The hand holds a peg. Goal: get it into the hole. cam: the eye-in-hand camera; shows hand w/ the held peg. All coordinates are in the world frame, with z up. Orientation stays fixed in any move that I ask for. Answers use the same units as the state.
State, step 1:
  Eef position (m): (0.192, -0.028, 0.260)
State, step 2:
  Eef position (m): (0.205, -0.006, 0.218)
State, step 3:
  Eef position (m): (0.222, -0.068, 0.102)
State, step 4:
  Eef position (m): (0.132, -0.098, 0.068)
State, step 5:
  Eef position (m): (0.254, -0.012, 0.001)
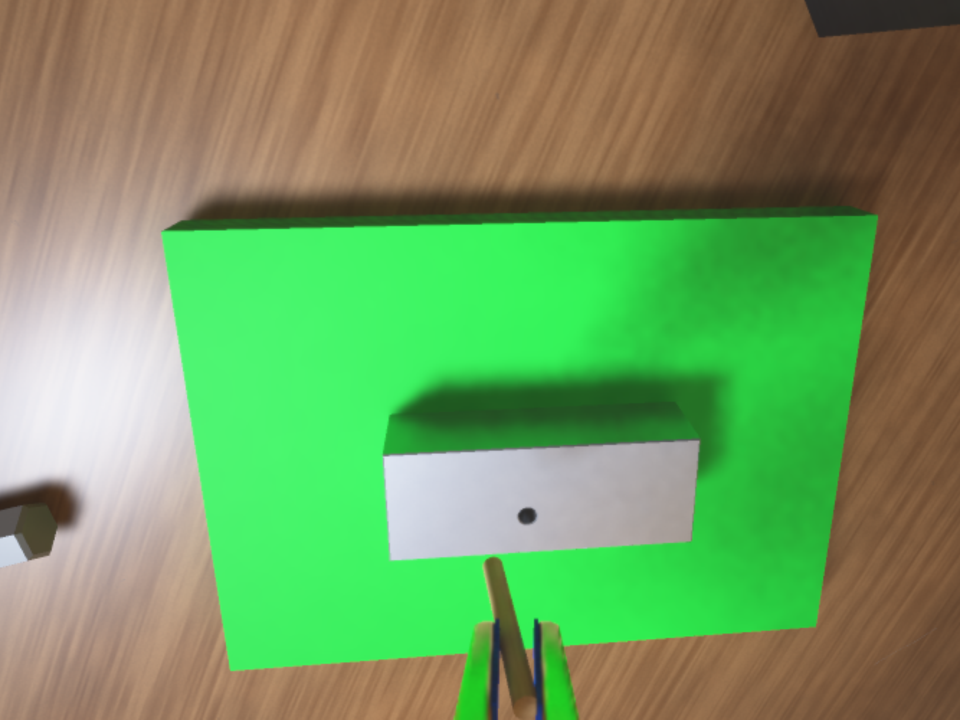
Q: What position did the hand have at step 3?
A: (0.222, -0.068, 0.102)
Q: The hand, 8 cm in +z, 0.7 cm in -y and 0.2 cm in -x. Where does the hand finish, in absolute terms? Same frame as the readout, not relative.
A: (0.252, -0.019, 0.081)
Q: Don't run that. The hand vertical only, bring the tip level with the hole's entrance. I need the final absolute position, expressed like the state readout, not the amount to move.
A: (0.254, -0.012, -0.025)
